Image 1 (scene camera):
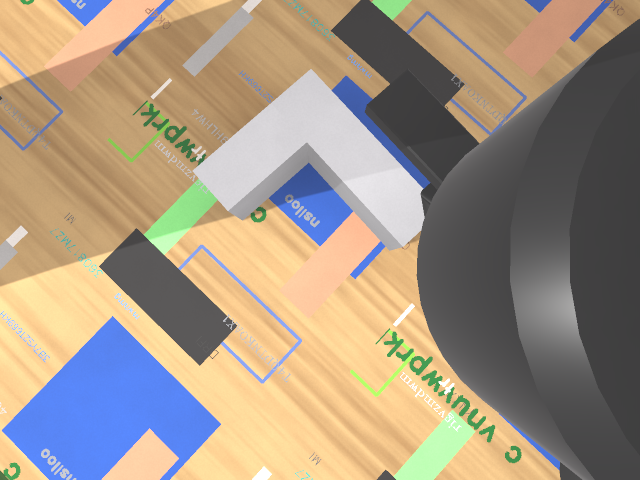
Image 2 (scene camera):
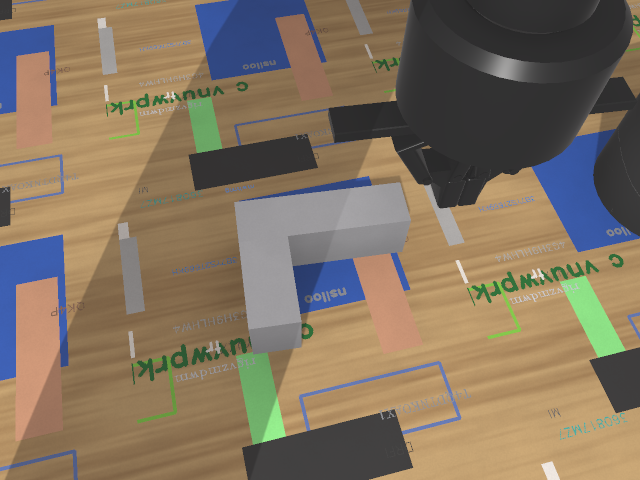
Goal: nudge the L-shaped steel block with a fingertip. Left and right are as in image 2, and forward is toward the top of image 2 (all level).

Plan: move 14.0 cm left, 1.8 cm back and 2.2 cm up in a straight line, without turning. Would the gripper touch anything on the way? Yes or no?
No
